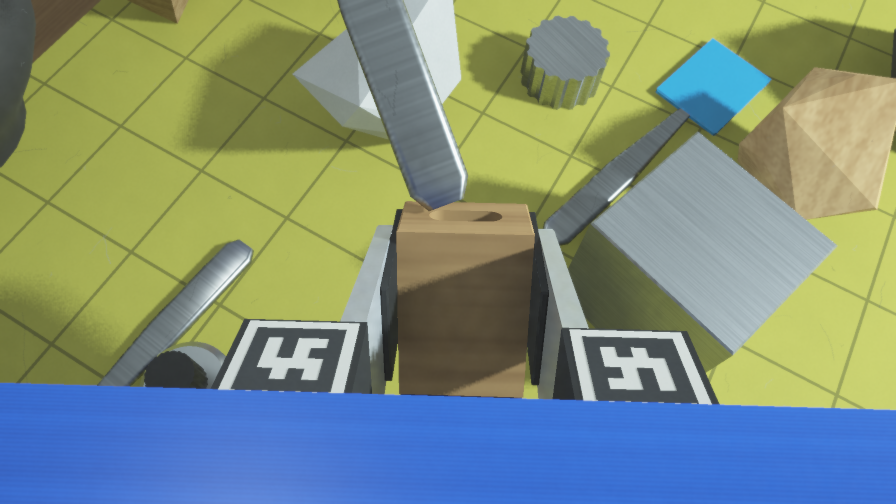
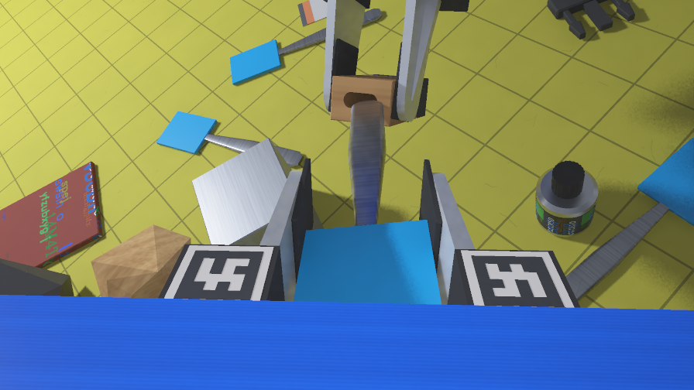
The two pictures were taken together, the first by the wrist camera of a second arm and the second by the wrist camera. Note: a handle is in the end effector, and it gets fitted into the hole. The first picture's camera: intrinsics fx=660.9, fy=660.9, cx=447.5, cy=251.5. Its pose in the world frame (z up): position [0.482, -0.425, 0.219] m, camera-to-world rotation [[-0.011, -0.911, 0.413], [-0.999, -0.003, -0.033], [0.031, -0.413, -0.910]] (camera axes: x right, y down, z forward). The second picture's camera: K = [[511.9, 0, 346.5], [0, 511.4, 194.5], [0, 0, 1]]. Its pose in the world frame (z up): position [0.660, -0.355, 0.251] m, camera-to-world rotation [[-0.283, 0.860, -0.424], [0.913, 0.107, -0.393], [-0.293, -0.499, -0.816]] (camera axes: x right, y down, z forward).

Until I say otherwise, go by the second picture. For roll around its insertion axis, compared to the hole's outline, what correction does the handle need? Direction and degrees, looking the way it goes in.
Clockwise 7°
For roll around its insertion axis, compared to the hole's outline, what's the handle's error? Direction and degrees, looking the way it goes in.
Counterclockwise 7°
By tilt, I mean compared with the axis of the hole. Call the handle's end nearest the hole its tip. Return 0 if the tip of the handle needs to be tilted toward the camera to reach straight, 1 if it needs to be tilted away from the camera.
0
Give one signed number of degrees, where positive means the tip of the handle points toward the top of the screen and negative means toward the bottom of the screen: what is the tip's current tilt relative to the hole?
21
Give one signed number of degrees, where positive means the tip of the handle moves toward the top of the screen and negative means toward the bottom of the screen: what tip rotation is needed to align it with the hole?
-21
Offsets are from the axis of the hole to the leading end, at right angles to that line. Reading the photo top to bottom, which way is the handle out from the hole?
Toward the bottom
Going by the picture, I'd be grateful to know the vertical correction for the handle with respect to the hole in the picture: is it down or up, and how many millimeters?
Up, 1.4 mm
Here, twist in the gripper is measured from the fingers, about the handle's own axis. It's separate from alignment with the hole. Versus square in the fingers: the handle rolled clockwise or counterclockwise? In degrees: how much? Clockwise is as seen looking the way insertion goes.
7° counterclockwise
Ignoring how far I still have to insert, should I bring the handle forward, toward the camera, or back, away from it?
I should bring it back.
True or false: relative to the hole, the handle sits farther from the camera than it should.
False
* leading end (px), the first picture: (446, 204)
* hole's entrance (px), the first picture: (465, 215)
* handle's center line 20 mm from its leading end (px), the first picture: (410, 108)
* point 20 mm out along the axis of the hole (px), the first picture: (468, 113)
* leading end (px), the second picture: (367, 103)
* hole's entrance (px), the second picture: (360, 101)
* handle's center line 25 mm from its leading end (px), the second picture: (367, 130)
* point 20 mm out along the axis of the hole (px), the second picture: (338, 104)
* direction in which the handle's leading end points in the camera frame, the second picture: [0.04, -0.53, 0.85]
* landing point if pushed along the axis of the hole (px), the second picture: (369, 103)
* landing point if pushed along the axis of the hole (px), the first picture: (446, 214)
